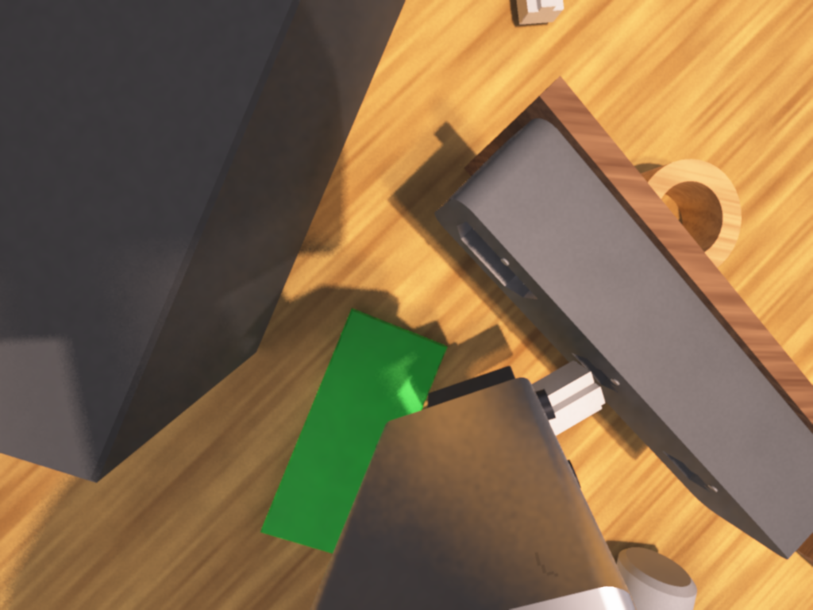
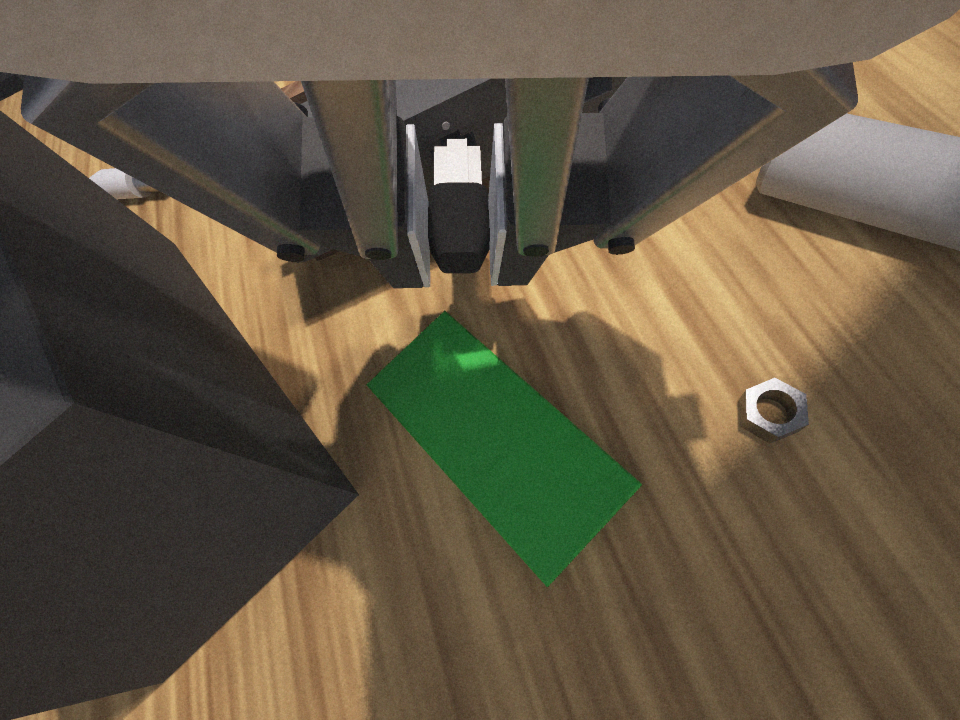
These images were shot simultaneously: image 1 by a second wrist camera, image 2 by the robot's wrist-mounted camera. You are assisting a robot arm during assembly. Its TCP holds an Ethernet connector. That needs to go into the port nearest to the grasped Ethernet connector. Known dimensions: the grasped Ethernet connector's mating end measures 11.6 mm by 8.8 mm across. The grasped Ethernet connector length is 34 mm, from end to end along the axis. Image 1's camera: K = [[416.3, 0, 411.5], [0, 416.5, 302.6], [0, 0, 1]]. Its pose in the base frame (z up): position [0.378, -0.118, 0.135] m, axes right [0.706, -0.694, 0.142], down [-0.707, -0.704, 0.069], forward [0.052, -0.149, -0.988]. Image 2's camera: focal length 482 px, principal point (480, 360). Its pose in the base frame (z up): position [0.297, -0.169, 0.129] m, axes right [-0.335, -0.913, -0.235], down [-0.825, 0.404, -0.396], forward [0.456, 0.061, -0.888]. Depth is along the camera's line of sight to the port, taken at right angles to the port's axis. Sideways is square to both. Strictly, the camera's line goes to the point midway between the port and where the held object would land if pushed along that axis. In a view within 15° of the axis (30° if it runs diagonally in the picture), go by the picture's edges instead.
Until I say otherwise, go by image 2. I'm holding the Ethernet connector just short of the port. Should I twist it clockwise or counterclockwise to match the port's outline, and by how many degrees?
Counterclockwise, 14 degrees.

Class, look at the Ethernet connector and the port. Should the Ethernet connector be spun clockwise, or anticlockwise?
anticlockwise

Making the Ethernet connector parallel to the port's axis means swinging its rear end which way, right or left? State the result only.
Right

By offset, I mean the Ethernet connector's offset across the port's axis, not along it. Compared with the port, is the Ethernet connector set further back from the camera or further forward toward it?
Further forward

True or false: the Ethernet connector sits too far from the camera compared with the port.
False
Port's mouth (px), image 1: (594, 372)
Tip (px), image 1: (588, 383)
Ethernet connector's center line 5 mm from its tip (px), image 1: (571, 393)
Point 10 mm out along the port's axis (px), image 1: (567, 400)
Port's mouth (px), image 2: (455, 152)
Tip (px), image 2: (457, 156)
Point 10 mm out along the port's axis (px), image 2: (467, 176)
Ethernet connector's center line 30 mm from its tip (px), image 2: (459, 248)
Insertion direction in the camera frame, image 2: [-0.33, -0.82, 0.46]
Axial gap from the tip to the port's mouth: 3.6 mm
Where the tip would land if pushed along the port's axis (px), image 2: (453, 147)
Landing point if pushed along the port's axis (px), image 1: (597, 373)

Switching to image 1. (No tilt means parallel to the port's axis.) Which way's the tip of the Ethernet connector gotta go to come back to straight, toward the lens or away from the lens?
Toward

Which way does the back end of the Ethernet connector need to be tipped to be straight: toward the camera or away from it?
The back end needs to be tipped away from the camera.
